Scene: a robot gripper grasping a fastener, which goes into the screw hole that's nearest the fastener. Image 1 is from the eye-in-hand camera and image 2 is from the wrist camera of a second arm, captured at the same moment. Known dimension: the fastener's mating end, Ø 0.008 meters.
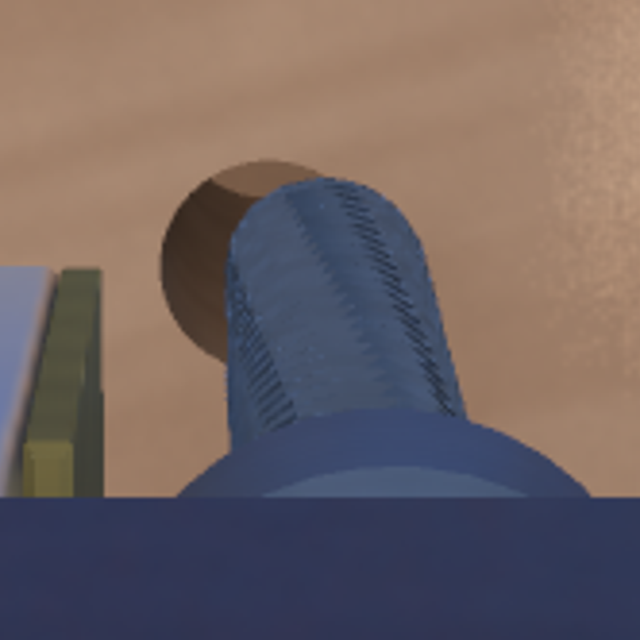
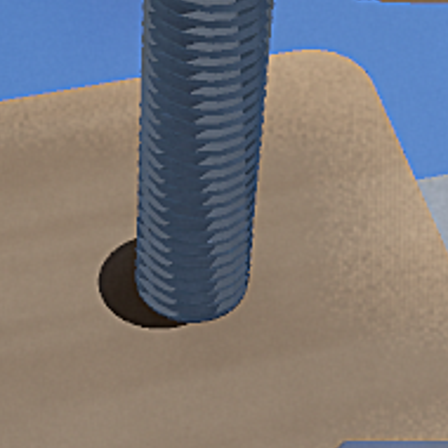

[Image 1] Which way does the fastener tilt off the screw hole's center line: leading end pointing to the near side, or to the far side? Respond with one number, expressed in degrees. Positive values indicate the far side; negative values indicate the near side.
-1
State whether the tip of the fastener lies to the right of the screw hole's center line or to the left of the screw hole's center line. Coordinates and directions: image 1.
right
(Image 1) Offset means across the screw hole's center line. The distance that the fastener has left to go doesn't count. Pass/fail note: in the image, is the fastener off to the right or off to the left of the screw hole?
Off to the right
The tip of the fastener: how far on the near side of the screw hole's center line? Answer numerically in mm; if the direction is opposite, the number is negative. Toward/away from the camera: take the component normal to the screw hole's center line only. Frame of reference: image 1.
-0.3
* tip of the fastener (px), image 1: [325, 272]
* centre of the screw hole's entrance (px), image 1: [268, 267]
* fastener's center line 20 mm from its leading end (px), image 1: [350, 451]
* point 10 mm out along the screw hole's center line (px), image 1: [270, 345]
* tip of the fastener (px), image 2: [192, 280]
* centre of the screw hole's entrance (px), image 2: [160, 280]
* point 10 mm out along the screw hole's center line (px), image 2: [161, 183]
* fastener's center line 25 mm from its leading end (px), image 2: [207, 22]
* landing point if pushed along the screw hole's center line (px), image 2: [192, 283]
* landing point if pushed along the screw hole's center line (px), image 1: [324, 271]
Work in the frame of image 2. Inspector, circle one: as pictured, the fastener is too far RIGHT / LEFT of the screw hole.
Right
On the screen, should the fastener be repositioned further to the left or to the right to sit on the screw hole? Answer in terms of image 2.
It should be repositioned further to the left.
